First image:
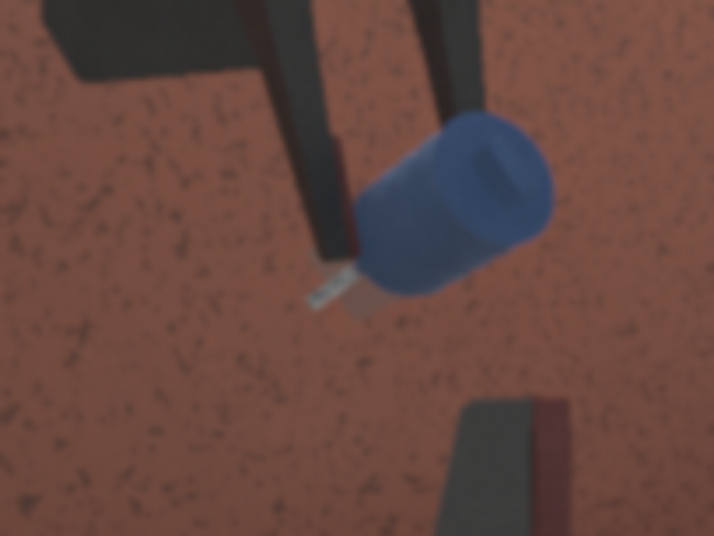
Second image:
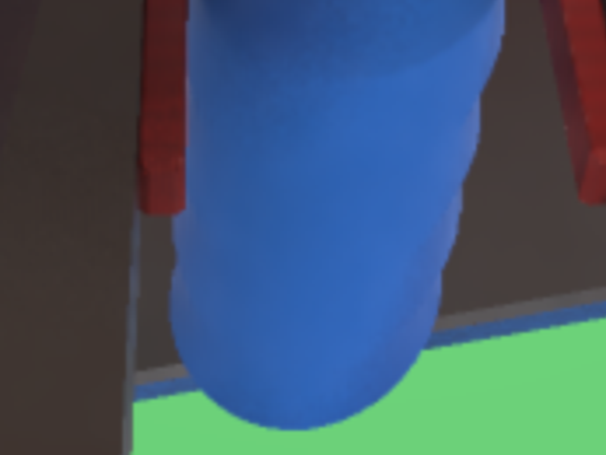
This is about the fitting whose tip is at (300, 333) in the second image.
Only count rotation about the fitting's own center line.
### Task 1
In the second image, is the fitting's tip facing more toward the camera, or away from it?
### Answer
Away
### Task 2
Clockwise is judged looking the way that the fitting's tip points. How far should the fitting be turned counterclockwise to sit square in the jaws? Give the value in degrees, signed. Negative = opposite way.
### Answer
+27
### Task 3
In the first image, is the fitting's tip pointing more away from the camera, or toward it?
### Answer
Toward
